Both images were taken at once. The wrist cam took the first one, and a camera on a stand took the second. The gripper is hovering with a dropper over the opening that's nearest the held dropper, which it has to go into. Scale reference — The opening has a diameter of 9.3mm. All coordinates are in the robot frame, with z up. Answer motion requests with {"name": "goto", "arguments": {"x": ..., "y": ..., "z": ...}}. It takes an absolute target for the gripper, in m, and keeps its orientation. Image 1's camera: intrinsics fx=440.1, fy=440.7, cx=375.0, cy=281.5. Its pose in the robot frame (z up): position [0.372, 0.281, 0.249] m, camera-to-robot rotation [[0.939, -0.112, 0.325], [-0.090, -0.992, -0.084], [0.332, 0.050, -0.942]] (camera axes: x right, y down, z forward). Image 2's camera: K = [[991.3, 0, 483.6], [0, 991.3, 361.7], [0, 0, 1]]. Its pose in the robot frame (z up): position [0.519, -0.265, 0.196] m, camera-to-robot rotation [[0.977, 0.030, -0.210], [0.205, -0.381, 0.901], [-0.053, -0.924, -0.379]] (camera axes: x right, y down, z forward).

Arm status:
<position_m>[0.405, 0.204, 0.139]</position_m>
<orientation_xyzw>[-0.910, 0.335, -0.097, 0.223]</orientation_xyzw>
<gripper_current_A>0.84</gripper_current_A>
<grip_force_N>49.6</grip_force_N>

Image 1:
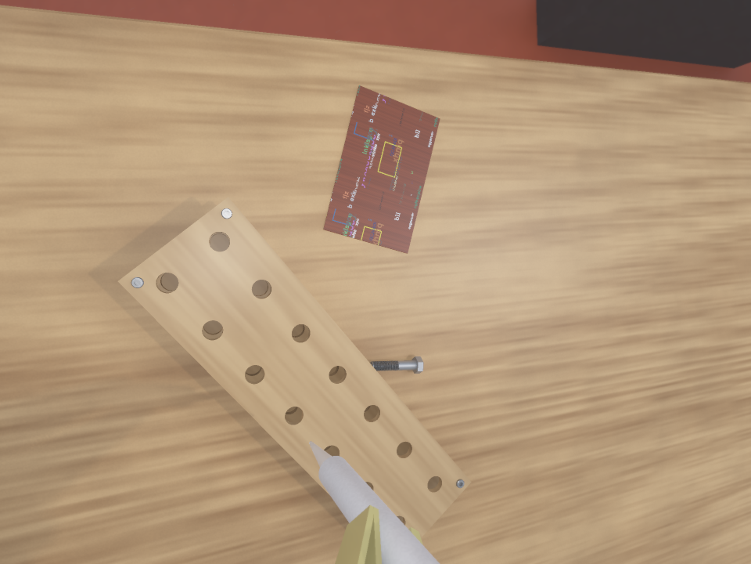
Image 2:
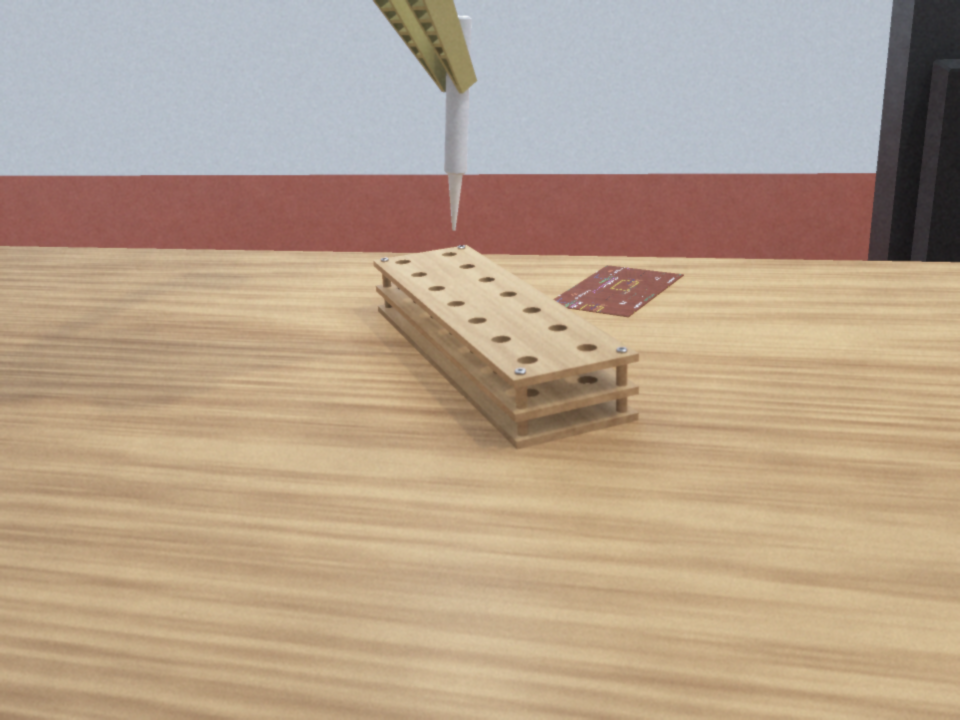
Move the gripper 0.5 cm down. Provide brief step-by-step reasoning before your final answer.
Now at [0.405, 0.204, 0.139]
Move by [0.000, 0.000, -0.005]
x: 0.405 + 0.000 = 0.405
y: 0.204 + 0.000 = 0.204
z: 0.139 - 0.005 = 0.134
Answer: {"name": "goto", "arguments": {"x": 0.405, "y": 0.204, "z": 0.134}}
